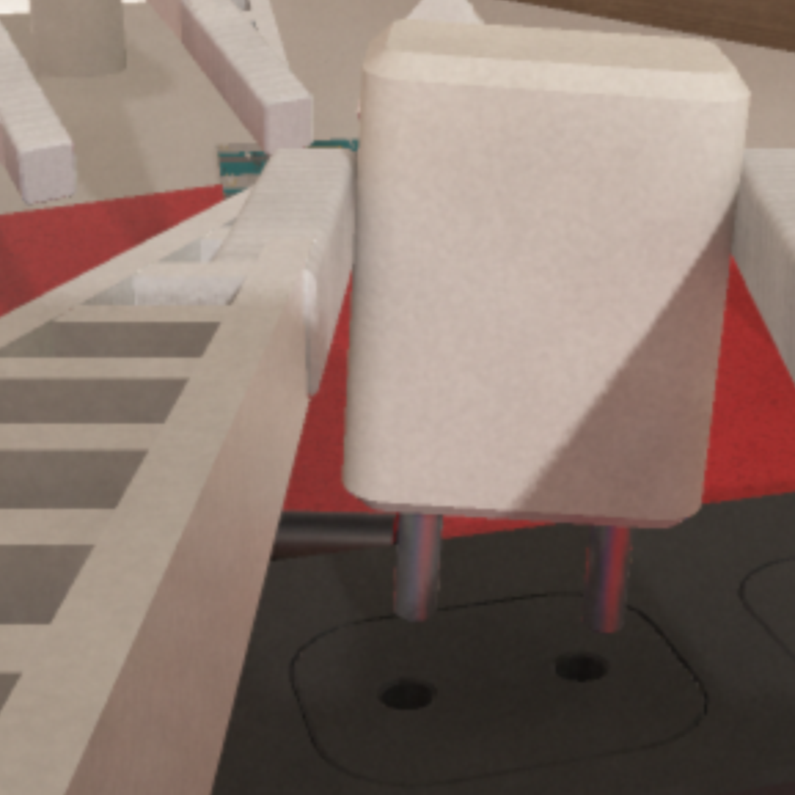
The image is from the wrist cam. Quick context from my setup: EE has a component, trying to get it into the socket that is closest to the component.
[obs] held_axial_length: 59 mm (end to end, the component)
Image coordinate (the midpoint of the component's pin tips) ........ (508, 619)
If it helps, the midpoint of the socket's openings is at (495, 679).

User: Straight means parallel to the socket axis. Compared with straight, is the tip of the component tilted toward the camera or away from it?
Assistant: The tip is tilted 3° away from the camera.

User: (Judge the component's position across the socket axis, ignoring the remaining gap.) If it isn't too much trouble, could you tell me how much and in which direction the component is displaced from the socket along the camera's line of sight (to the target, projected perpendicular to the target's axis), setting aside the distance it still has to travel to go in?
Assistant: 4.3 mm toward the camera

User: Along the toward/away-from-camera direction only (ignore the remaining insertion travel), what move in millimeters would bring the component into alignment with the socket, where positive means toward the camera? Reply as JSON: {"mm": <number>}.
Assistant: {"mm": -4.3}

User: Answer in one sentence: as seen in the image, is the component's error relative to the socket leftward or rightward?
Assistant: Its error is rightward.

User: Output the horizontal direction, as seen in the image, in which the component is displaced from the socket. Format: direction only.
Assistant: right

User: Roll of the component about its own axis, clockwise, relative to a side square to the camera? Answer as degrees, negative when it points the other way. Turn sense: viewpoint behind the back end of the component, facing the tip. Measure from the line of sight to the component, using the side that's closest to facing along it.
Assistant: -3

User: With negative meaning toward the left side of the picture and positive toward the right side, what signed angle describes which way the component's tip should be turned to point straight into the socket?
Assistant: +4°

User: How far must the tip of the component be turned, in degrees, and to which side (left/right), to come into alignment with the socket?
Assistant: 4 degrees, right

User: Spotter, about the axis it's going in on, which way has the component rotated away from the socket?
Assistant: Clockwise

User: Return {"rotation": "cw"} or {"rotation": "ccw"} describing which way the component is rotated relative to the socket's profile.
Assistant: {"rotation": "cw"}
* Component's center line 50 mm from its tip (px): (548, 143)
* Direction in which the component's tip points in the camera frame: [-0.07, 0.95, 0.31]
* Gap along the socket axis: 9.4 mm
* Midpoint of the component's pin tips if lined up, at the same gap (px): (495, 598)
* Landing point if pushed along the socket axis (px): (508, 701)
